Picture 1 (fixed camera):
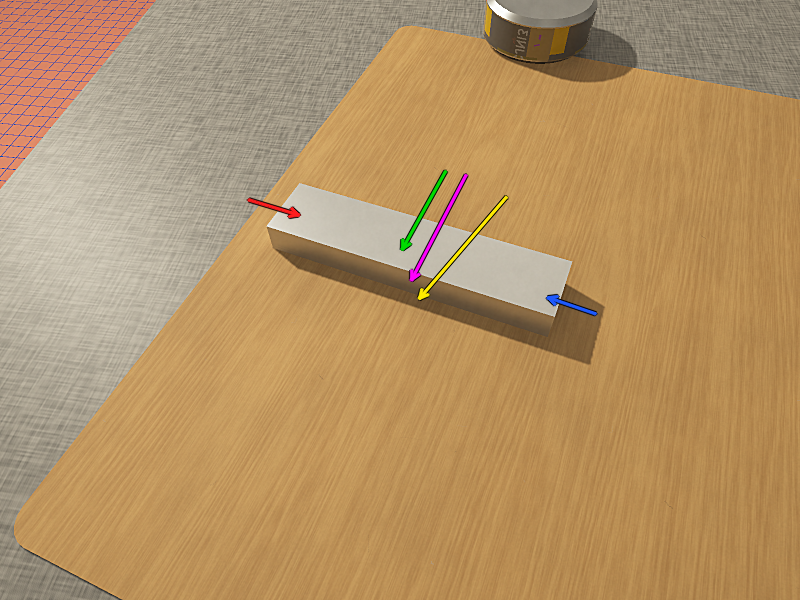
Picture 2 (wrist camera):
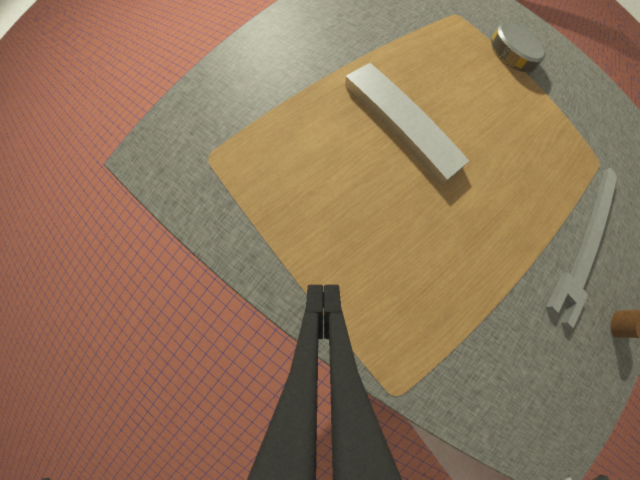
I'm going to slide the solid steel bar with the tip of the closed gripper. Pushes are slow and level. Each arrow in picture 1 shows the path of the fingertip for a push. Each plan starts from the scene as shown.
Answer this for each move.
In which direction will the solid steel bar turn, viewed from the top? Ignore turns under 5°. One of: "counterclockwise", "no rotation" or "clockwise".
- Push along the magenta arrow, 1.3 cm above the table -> clockwise
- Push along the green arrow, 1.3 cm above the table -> counterclockwise
